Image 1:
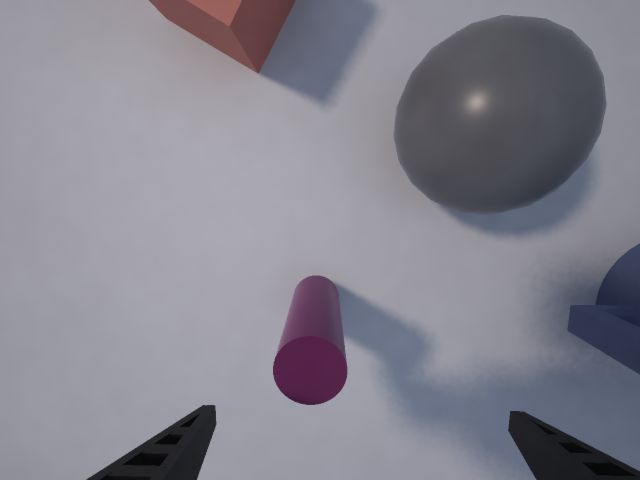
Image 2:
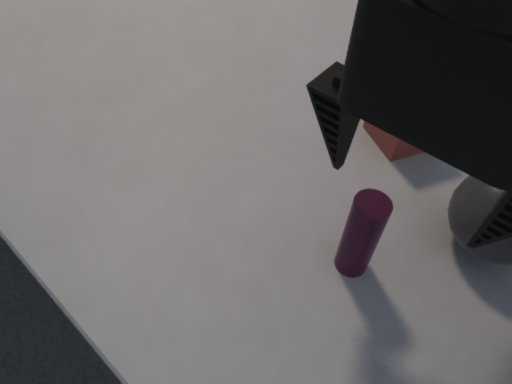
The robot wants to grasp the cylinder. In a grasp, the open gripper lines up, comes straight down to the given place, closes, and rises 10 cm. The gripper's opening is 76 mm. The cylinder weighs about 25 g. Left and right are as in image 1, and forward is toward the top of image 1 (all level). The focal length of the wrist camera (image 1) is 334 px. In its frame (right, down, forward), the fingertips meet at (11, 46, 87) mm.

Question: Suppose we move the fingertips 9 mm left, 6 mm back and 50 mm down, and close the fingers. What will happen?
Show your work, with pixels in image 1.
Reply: Open fingertips: (234, 345) and (419, 348)
Their height above the table: 34 mm
Way in: clear.
The fingers overlap it by 34 mm from their tips.
Width at the pads: 23 mm
Once gripped, the pads press on it head-on.
Weight: about 25 g
Center of mass: (313, 325), 10 mm horizontally from the middle of where it's gripped
The pads can hold that.
Answer: It's held firmly, and lifts cleanly.
